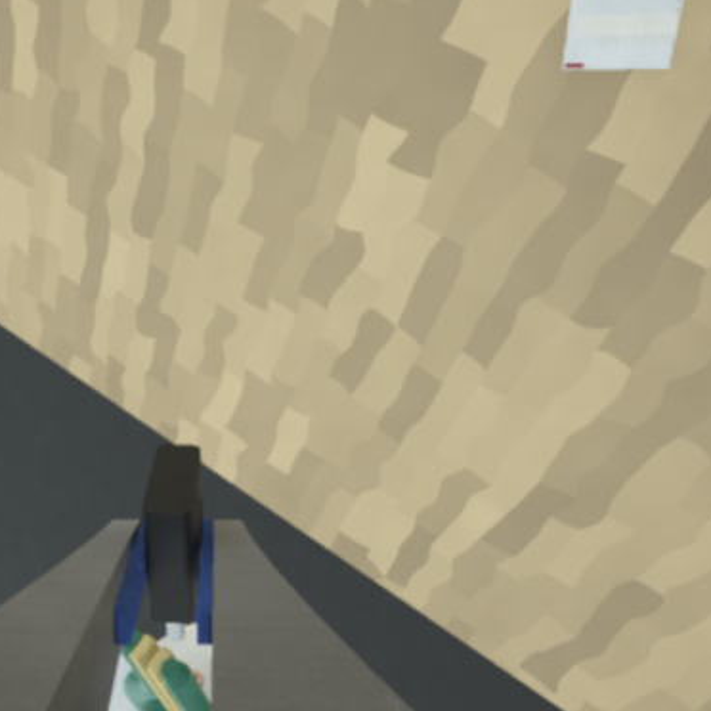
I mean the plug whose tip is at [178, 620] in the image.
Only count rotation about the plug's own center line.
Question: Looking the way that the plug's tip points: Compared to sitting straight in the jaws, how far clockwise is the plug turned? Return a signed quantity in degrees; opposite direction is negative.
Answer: 4
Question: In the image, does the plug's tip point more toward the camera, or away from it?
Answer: Away
